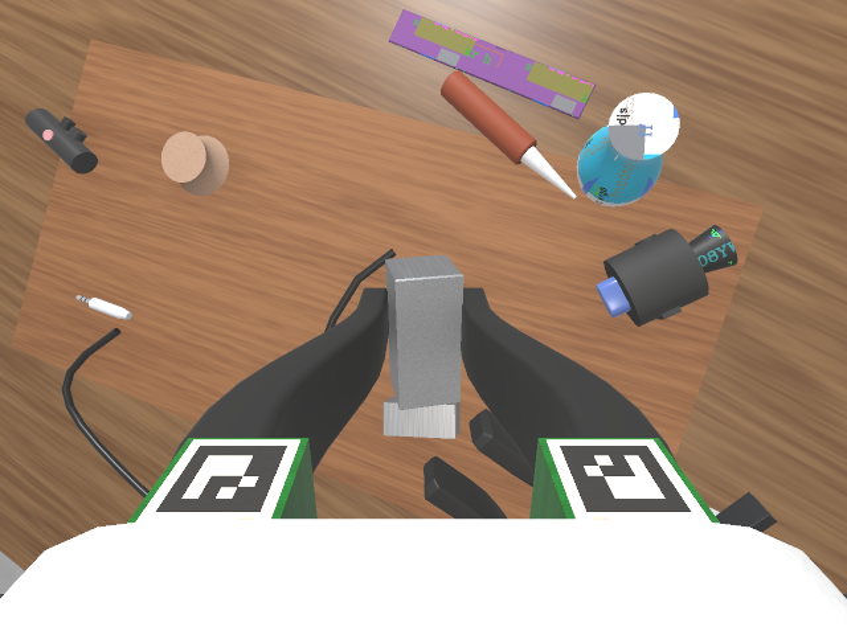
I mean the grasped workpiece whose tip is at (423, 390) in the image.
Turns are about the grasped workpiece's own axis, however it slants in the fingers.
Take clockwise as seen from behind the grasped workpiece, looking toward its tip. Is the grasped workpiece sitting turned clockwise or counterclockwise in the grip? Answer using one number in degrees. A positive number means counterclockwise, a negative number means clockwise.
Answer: 12

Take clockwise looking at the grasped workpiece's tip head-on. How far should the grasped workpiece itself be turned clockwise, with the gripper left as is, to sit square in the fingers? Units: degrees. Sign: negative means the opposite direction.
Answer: -12

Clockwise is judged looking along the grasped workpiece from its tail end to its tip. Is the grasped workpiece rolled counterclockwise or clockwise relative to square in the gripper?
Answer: counterclockwise
